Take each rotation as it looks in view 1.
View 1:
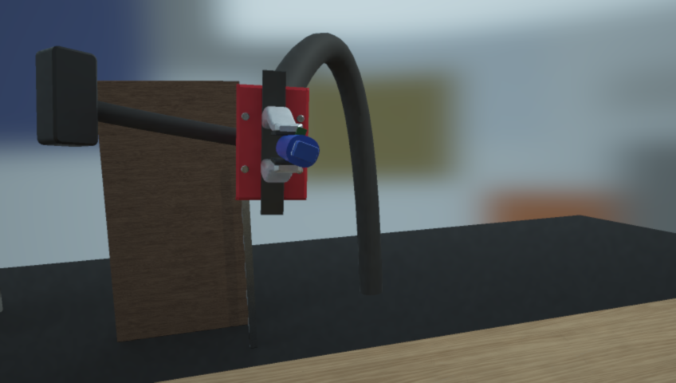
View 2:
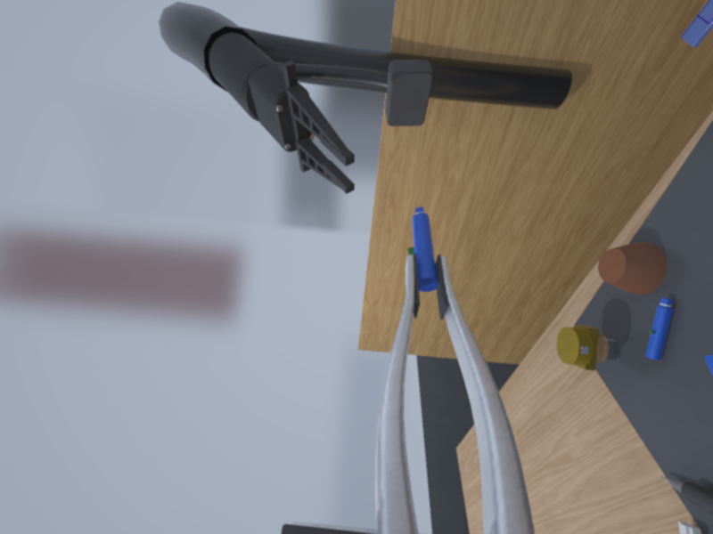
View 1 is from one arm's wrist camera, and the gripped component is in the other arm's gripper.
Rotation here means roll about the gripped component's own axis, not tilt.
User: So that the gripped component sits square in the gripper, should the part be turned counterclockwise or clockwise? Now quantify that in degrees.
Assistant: counterclockwise, 19.3°

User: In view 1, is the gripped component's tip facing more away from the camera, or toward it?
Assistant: toward
